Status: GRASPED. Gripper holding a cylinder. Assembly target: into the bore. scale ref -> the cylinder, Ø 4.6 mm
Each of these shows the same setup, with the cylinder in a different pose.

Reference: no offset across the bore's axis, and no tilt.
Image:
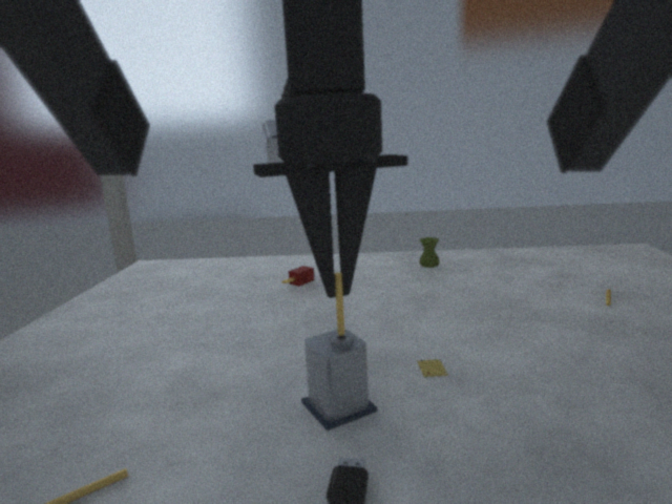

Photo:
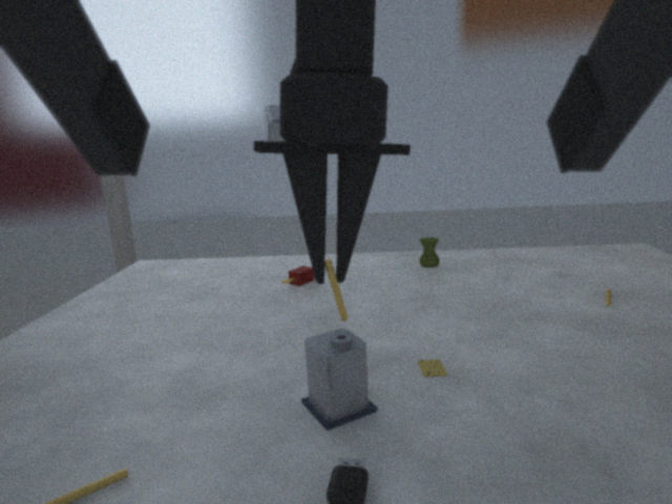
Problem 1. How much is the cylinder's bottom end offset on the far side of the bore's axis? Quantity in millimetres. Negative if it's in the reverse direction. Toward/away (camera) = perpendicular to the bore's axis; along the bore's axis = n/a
-1.0
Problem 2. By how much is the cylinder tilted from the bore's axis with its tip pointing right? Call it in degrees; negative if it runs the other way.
+12
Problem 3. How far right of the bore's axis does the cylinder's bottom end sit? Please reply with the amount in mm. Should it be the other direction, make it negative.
+2.9
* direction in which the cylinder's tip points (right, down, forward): [0.26, 0.93, 0.27]
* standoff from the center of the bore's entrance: 11.4 mm

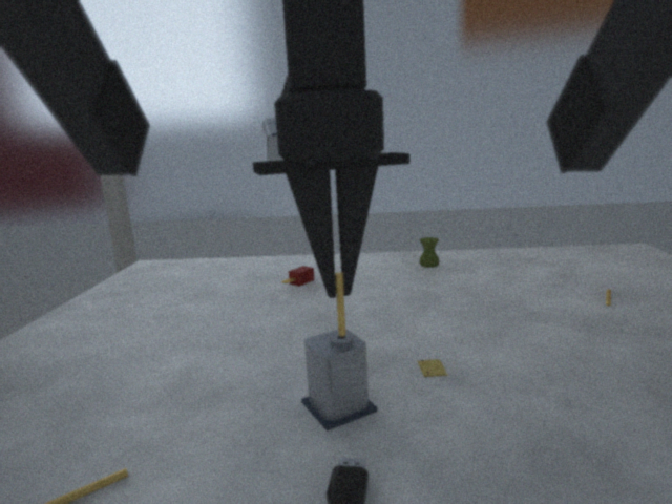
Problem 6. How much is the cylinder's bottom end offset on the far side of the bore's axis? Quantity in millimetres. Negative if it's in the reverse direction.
-4.3
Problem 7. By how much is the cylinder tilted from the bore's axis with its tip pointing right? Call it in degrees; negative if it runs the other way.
0
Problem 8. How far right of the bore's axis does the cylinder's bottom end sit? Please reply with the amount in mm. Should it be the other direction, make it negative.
+0.5
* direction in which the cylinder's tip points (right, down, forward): [0.05, 0.97, 0.24]
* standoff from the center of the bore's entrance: 2.6 mm

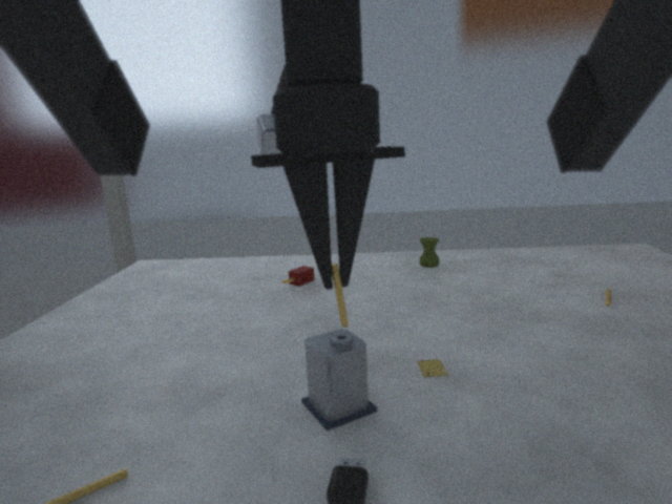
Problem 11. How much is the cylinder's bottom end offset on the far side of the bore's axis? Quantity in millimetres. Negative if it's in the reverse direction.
+0.7
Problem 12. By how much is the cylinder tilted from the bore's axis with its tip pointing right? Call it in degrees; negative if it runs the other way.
+7
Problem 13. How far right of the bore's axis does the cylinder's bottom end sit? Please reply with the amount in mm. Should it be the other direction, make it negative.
+2.7
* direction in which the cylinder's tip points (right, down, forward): [0.17, 0.97, 0.18]
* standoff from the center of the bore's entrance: 6.4 mm

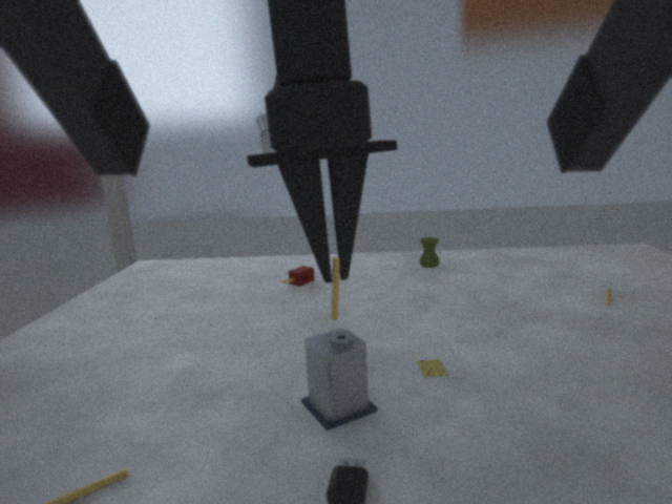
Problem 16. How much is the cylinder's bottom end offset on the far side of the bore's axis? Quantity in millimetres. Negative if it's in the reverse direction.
+9.0
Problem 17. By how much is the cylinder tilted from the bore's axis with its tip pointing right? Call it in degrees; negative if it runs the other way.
-5
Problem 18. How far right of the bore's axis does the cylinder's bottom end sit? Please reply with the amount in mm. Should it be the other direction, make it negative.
-4.0
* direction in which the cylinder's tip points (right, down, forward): [-0.04, 0.97, 0.22]
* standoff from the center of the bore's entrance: 8.0 mm

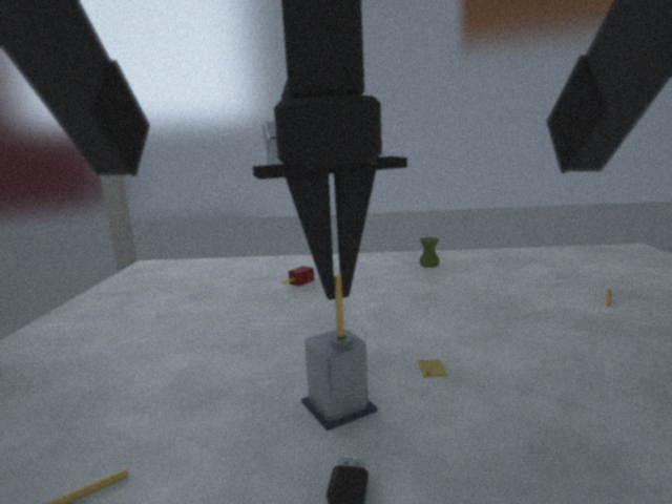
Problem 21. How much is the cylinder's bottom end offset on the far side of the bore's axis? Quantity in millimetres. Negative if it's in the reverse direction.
-0.5
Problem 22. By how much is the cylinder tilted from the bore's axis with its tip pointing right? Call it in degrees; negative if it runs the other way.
0
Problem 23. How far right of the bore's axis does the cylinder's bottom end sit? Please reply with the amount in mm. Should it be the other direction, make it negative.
-0.4
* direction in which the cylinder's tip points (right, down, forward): [0.05, 0.97, 0.24]
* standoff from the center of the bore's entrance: 0.2 mm

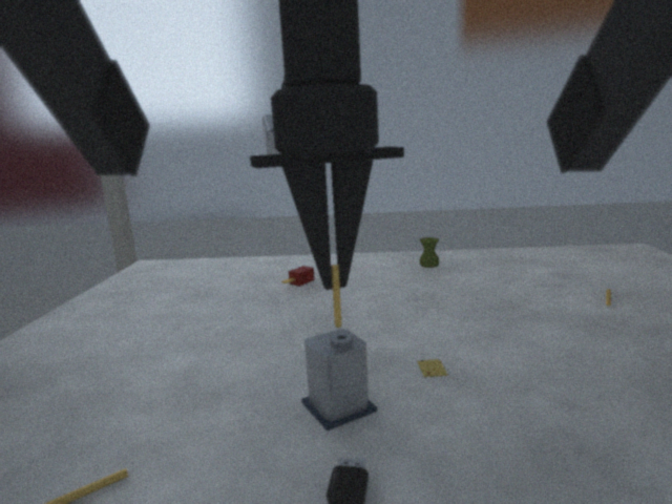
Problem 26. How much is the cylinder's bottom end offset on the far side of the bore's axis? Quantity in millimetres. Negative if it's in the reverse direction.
+1.6
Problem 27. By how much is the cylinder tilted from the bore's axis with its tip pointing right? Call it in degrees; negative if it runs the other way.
0
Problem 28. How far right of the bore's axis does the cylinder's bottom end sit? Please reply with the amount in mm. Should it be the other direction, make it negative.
-1.6
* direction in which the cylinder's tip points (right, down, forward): [0.05, 0.97, 0.24]
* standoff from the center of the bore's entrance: 5.9 mm

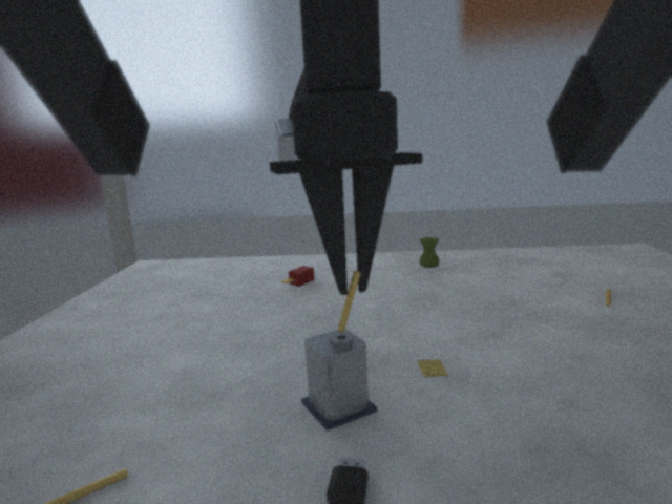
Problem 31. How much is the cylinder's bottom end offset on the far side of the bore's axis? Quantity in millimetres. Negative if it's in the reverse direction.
+1.2
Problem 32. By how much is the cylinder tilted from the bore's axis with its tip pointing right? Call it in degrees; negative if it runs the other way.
-18
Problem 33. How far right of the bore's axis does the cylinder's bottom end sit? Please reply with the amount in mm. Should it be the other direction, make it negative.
-0.5
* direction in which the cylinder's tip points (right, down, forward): [-0.25, 0.95, 0.21]
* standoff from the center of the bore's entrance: 3.0 mm
